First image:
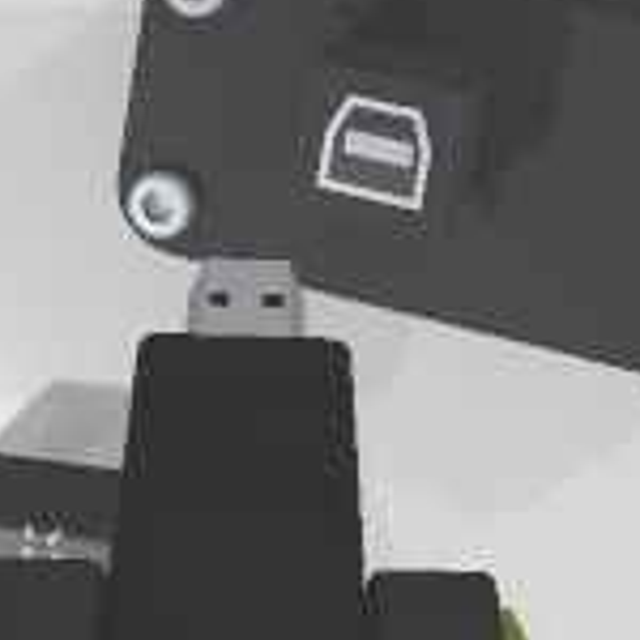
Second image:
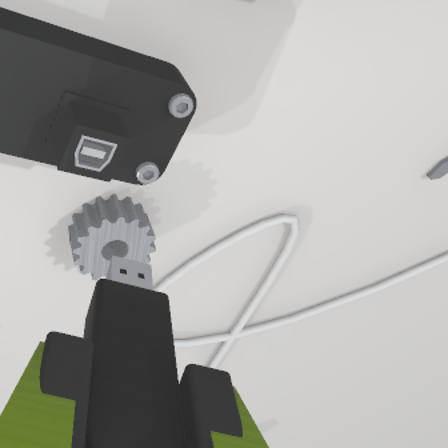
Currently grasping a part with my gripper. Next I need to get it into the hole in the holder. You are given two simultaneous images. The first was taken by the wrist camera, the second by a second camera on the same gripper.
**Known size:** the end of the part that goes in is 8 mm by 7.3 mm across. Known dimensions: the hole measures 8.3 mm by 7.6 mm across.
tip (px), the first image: (246,304)
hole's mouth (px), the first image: (376,150)
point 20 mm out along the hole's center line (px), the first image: (324,206)
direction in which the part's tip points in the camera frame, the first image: [0.00, -0.40, 0.92]
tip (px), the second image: (126,275)
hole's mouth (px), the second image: (93,154)
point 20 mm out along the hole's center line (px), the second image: (107,199)
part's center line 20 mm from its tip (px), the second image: (126,333)
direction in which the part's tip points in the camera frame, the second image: [0.00, -0.36, 0.93]
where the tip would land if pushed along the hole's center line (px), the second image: (91,153)
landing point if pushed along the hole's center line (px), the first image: (383,152)
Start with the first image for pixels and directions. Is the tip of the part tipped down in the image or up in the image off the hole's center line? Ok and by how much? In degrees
12° up
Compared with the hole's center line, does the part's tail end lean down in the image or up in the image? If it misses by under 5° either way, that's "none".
down
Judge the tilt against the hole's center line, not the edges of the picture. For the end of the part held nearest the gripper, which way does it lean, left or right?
right
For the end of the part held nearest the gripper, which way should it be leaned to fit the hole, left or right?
left
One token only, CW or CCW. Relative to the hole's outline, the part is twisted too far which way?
CCW
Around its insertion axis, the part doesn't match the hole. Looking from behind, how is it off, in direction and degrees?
Counter-clockwise by 6°
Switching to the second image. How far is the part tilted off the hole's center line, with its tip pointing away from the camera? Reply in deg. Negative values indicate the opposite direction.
17
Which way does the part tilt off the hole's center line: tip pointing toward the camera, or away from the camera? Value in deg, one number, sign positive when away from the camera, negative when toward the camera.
17
